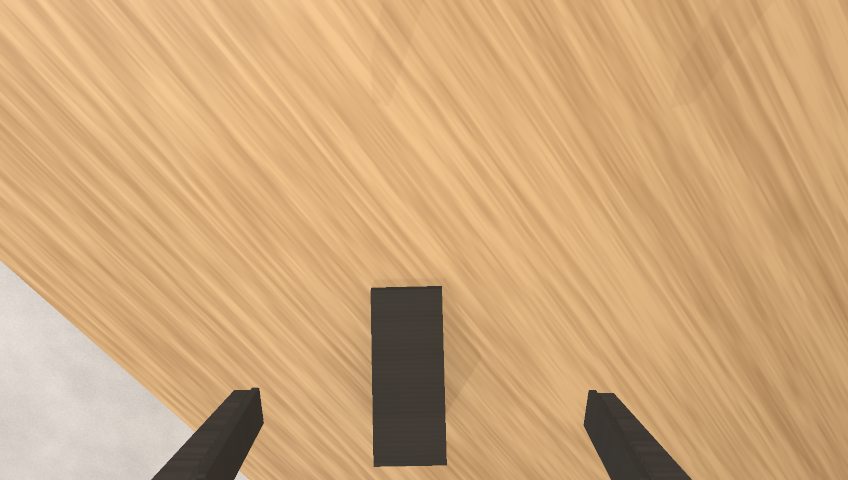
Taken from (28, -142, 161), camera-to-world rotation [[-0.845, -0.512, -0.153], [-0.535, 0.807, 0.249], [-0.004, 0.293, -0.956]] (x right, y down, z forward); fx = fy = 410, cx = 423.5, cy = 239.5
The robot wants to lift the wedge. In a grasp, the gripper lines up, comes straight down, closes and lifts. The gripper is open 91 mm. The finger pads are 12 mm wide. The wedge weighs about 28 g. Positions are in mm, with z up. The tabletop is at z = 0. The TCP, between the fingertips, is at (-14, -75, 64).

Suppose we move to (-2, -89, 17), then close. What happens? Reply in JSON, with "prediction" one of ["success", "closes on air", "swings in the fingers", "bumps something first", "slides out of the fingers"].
{"prediction": "closes on air"}

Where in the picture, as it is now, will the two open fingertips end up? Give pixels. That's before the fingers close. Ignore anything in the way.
(296, 281) and (538, 283)

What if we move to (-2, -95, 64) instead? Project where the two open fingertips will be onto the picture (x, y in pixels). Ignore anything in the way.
(256, 330) and (600, 332)

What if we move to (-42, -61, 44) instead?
(340, 431) and (602, 433)

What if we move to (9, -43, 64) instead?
(144, 446) and (455, 449)

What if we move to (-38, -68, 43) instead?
(340, 409) and (605, 411)
